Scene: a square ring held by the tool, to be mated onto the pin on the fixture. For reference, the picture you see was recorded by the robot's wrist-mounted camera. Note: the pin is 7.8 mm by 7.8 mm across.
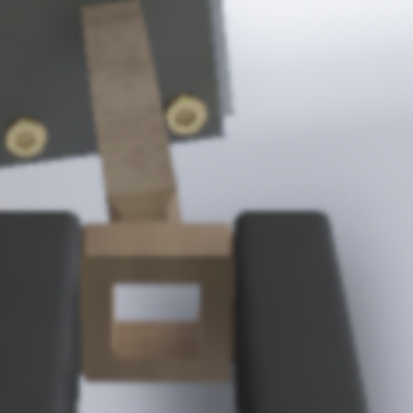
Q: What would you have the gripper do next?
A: Swing the square ring's back end 5 deg right and 5 deg away from the camera, pivoting on its leading end. Roll it 6 deg counterclockwise, as seen from its back end. Then push it straight on.
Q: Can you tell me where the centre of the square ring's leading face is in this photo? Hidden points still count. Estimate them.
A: (157, 284)
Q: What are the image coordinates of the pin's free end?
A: (146, 229)
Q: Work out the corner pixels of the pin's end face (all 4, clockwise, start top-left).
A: (121, 214), (167, 207), (171, 245), (126, 251)
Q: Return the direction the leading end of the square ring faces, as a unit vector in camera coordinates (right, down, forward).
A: [0.00, -0.50, 0.87]
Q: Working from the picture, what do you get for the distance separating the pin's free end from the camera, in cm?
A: 16.2 cm
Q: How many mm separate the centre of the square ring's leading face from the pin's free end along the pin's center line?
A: 9.9 mm
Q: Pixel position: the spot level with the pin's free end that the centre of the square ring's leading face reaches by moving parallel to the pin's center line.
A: (148, 231)
